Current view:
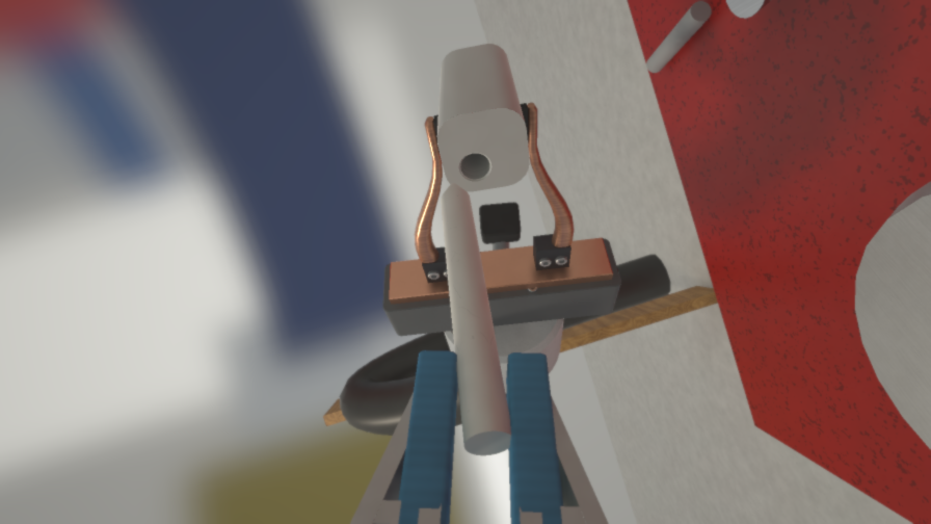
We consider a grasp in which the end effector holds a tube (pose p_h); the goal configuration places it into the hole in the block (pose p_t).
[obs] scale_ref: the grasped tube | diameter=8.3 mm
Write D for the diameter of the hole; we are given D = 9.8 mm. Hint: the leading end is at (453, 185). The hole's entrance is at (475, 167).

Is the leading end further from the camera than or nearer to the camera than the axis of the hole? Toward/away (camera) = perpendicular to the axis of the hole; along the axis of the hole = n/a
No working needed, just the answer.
nearer

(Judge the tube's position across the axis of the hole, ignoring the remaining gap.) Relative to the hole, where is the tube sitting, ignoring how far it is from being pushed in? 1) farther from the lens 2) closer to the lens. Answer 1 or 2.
2

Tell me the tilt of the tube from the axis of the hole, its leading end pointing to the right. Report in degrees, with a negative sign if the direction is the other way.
-4

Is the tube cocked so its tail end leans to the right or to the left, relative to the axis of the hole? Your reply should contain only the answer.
right
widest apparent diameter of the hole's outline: 30 px
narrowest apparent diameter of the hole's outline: 26 px
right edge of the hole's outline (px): (490, 166)
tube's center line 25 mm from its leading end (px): (460, 240)
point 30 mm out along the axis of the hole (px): (479, 222)
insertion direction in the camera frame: [-0.02, -0.67, 0.74]
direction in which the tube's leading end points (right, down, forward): [-0.09, -0.66, 0.74]
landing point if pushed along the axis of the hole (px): (453, 153)
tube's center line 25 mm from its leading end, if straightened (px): (453, 240)
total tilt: 4°
